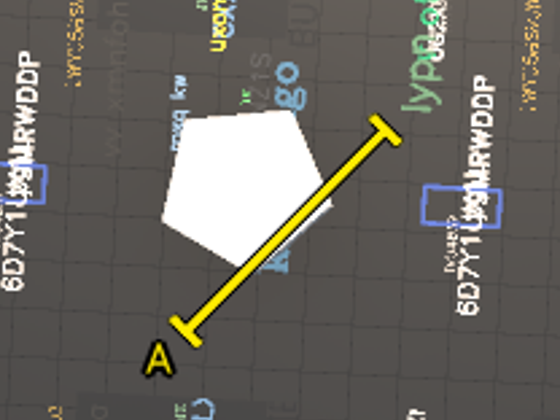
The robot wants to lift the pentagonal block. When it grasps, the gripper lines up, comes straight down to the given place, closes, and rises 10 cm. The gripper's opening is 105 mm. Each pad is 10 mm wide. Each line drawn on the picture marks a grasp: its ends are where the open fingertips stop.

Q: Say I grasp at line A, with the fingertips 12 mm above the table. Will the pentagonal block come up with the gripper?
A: Yes.
